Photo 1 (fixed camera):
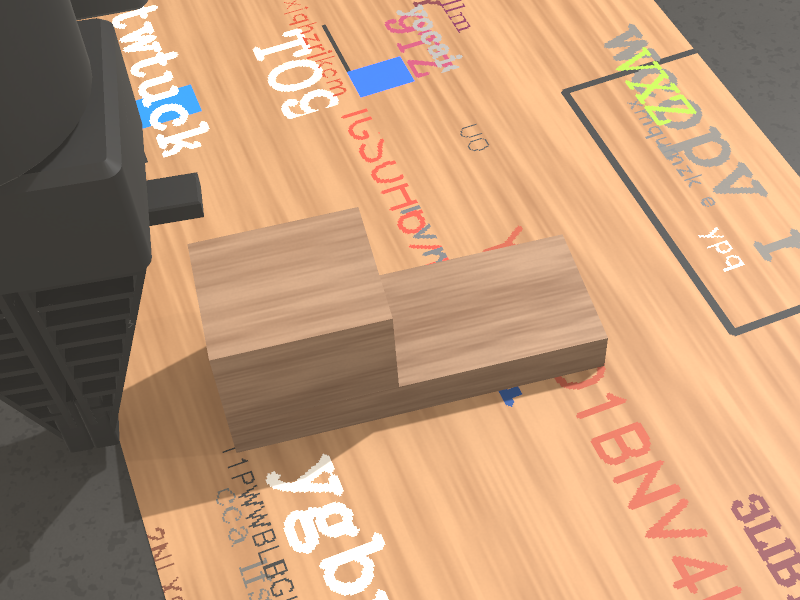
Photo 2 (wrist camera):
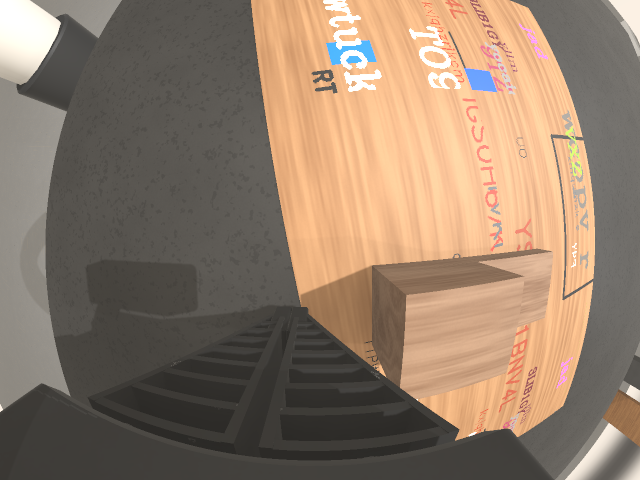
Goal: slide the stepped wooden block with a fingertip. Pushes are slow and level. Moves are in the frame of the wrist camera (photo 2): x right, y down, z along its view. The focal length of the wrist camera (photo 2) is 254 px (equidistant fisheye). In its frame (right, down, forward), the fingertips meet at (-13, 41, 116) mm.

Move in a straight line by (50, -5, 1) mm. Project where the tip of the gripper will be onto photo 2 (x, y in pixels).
(395, 313)

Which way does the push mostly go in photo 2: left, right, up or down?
right

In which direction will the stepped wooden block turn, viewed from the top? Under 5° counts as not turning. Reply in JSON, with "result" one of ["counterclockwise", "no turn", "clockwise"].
{"result": "no turn"}

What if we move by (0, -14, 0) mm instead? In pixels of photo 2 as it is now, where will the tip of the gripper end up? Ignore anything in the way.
(291, 297)

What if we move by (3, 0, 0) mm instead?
(298, 325)

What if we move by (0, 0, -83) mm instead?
(249, 460)
